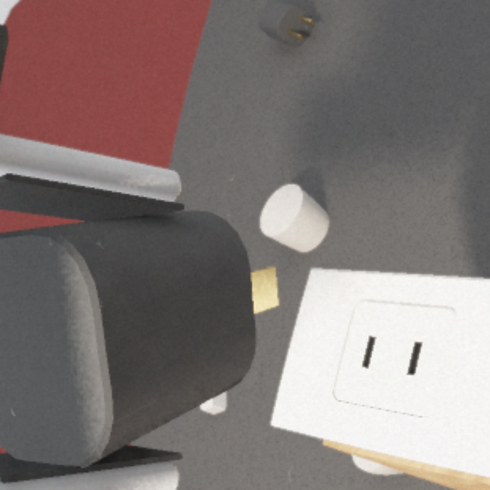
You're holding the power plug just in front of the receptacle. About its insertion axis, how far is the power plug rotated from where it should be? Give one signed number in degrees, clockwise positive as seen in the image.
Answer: -6°
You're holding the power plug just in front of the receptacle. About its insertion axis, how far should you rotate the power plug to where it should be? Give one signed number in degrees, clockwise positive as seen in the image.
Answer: +6°
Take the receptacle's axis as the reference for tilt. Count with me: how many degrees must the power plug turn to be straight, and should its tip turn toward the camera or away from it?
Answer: 27 degrees, toward the camera.
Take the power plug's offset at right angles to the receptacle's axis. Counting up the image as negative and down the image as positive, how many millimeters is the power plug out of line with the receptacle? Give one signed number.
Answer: -0.8 mm
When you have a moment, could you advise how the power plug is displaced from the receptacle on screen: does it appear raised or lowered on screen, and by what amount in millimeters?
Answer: Raised, 0.8 mm
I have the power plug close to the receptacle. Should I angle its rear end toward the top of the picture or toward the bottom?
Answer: Top
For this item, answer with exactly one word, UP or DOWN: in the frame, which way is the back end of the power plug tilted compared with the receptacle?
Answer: DOWN
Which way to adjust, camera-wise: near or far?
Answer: Near.
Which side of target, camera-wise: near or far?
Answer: Far.
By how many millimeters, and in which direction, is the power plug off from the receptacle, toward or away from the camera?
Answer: 1.8 mm away from the camera
